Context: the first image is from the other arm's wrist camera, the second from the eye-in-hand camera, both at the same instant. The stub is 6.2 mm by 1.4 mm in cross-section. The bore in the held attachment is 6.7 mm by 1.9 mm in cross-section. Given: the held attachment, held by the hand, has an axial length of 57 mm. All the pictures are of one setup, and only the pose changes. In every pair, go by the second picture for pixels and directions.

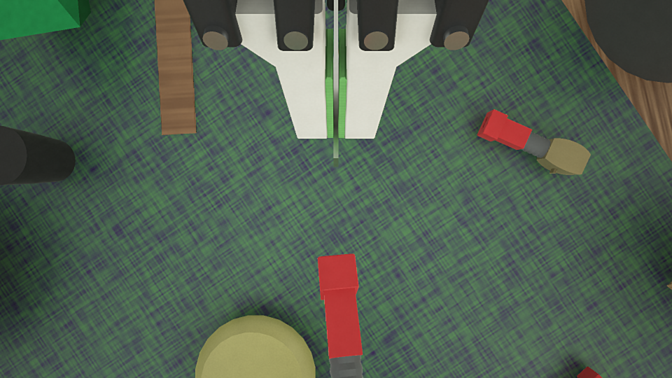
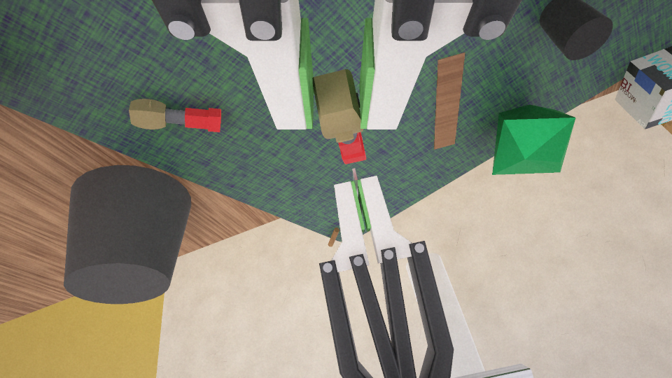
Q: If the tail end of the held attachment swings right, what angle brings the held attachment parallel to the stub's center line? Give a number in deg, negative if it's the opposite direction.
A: +4
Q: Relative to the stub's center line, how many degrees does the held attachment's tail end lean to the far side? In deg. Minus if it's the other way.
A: -7
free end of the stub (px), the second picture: (354, 174)
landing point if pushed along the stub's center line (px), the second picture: (353, 167)
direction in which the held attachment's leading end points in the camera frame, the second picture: [0.14, 0.15, 0.98]

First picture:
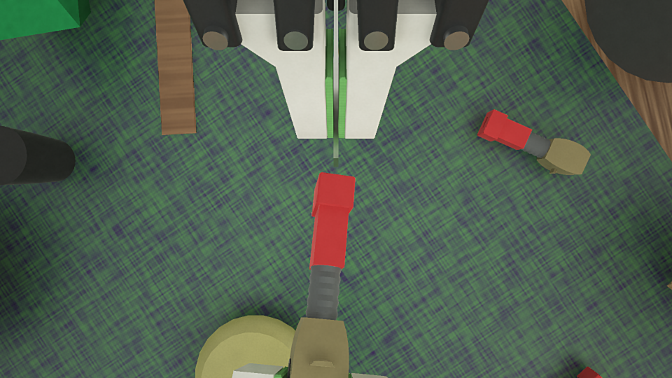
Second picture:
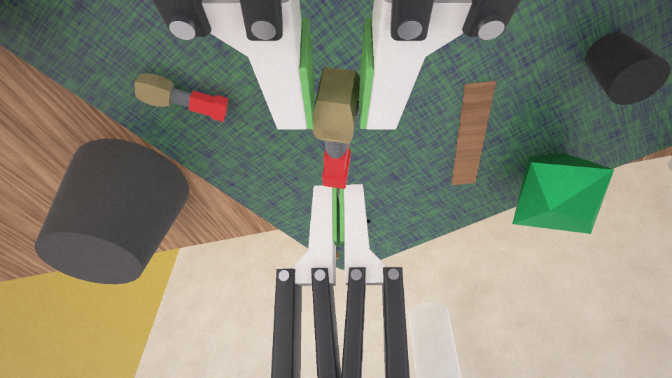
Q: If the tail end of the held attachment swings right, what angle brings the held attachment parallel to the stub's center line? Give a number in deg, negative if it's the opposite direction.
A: -5
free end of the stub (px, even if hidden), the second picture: (336, 176)
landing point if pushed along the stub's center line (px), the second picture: (337, 178)
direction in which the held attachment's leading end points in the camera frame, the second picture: [0.00, 0.38, 0.92]

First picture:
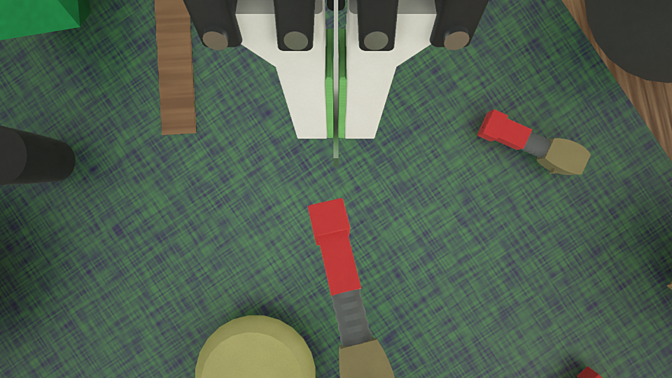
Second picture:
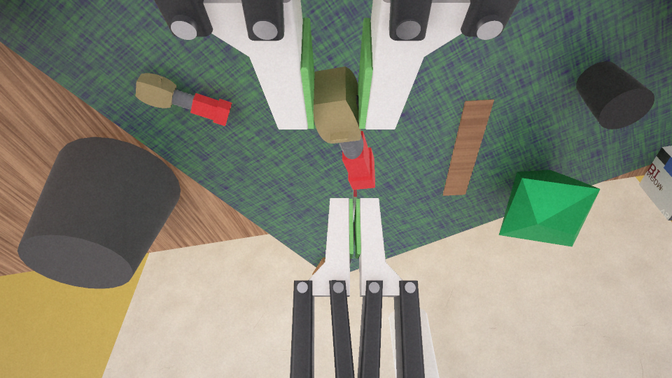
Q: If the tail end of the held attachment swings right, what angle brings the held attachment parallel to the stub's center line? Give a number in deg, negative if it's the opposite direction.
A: +13
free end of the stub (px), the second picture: (355, 190)
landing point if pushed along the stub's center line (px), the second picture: (361, 185)
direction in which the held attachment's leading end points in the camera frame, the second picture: [0.23, 0.39, 0.89]

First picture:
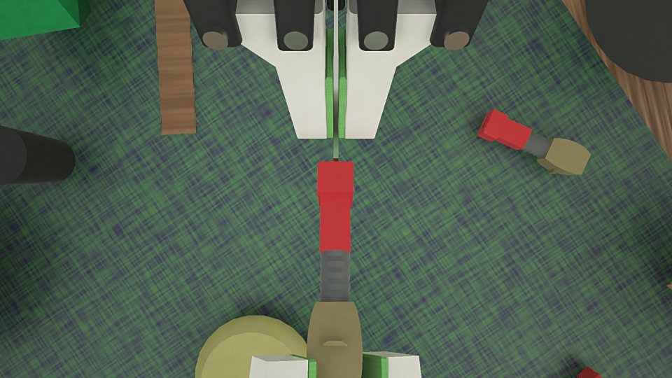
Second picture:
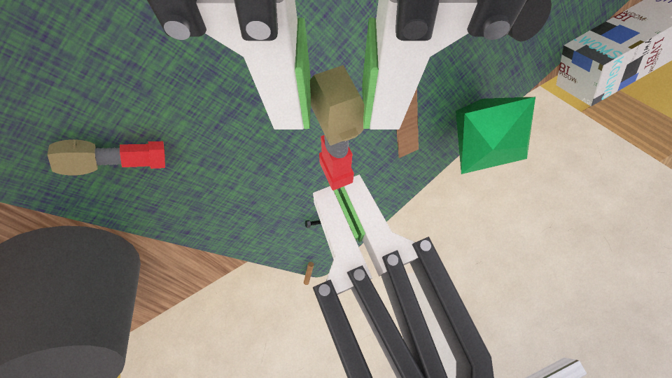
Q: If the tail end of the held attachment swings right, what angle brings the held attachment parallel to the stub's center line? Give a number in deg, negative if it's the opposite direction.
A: 0
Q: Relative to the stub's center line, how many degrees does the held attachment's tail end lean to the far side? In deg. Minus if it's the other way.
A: 0
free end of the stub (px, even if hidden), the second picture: (335, 175)
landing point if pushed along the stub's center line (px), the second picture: (336, 175)
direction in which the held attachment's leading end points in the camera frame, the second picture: [0.00, 0.38, 0.92]

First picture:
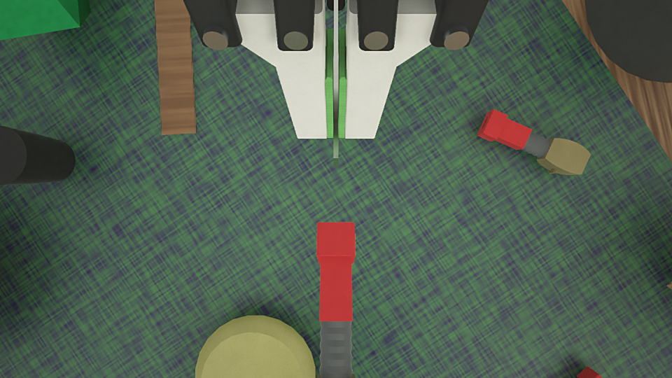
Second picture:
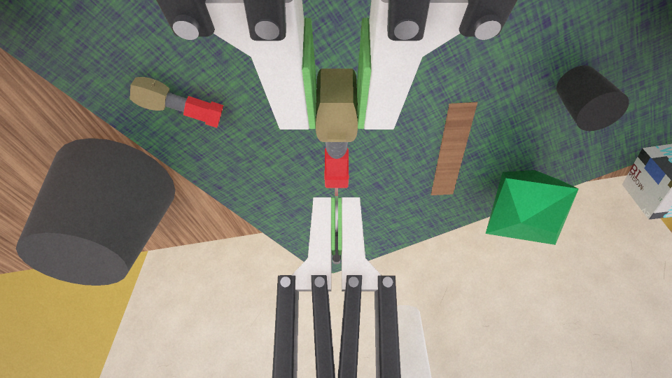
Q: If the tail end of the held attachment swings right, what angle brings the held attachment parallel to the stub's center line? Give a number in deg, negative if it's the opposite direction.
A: 0
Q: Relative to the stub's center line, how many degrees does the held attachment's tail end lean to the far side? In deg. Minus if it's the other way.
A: 0
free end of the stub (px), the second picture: (336, 189)
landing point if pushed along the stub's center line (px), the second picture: (336, 189)
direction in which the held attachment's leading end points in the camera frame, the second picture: [0.00, 0.38, 0.92]
